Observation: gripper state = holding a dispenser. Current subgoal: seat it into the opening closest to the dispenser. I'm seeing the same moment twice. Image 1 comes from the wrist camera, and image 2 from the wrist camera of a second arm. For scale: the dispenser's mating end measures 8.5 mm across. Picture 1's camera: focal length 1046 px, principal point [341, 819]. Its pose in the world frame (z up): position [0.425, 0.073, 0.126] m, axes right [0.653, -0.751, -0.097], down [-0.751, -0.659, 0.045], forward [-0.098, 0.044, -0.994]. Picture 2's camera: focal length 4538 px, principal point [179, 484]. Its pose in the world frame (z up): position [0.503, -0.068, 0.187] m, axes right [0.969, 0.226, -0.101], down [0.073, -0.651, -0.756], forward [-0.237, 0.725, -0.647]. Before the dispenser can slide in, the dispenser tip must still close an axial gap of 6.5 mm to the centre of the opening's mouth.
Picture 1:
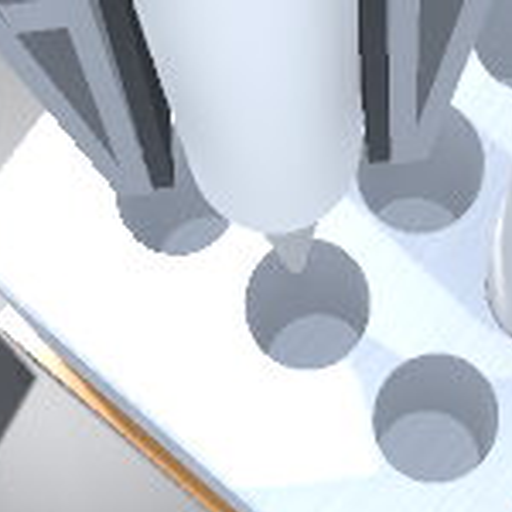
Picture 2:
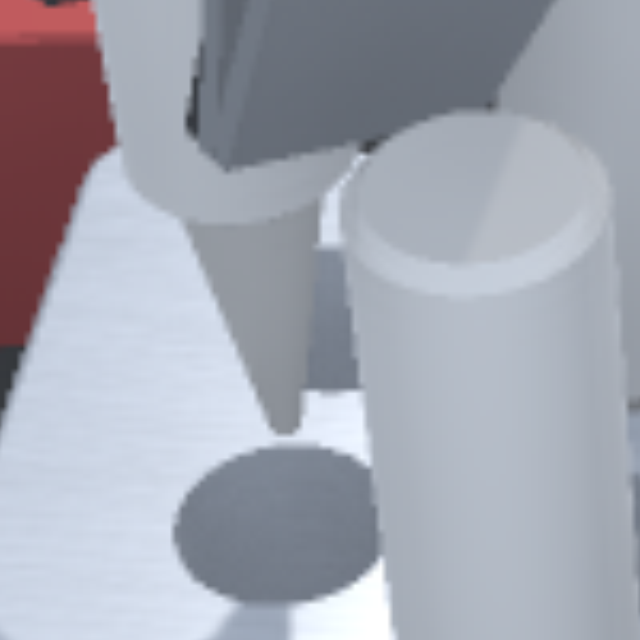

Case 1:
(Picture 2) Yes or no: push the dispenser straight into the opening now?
Yes. It's lined up and straight, so guide it straight in.
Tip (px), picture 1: [296, 263]
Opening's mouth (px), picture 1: [307, 304]
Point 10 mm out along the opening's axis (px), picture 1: [299, 260]
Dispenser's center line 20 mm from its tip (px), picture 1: [274, 145]
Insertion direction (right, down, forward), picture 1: [0.03, -0.10, 0.99]
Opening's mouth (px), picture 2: [284, 523]
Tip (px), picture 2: [285, 425]
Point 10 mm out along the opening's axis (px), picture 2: [265, 394]
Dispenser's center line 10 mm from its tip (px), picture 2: [264, 290]
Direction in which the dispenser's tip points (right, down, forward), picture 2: [0.13, 0.69, 0.71]
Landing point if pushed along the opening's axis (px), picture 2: [298, 509]
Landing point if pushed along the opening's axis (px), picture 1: [301, 292]
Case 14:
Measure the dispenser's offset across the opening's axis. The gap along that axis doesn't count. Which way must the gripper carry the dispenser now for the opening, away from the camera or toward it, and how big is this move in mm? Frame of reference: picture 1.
Toward the camera, 1.3 mm.
